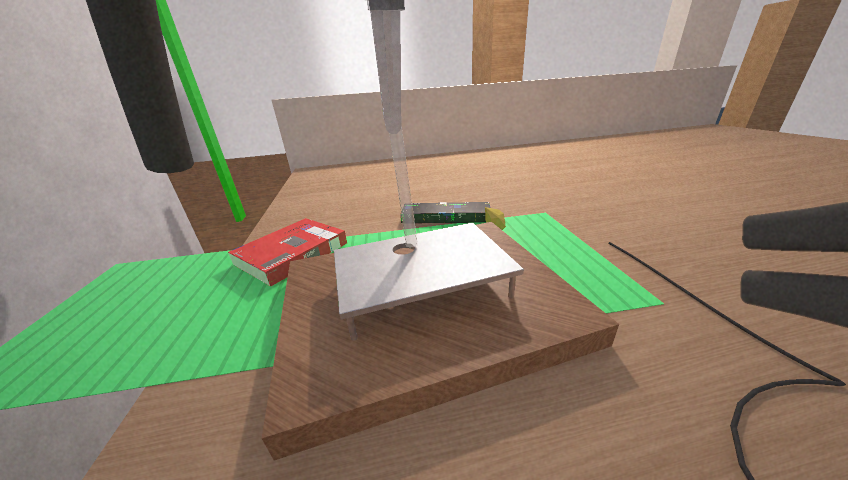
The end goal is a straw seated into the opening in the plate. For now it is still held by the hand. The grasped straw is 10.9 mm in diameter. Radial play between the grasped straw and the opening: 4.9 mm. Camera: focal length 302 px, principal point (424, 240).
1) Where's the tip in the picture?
(411, 245)
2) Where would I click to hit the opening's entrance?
(403, 248)
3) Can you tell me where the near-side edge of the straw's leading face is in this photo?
(412, 247)
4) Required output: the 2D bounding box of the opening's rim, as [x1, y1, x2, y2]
[392, 243, 414, 254]
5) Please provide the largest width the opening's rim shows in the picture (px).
23 px
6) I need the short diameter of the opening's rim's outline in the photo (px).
11 px
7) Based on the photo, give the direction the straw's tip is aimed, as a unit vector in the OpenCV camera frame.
[0.12, 0.95, 0.30]
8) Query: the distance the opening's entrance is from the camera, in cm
27.6 cm
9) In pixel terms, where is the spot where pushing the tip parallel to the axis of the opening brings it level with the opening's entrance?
(412, 247)
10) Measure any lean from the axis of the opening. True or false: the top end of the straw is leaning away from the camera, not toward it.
True
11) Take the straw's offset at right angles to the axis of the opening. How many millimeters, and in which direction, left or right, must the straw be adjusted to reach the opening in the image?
8 mm, left
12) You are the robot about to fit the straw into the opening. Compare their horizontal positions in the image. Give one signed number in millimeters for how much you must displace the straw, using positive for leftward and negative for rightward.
+8 mm
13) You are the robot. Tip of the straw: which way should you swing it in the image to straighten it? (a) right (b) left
b
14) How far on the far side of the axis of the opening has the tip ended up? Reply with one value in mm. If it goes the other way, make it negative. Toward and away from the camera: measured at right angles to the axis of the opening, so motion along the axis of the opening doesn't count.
1
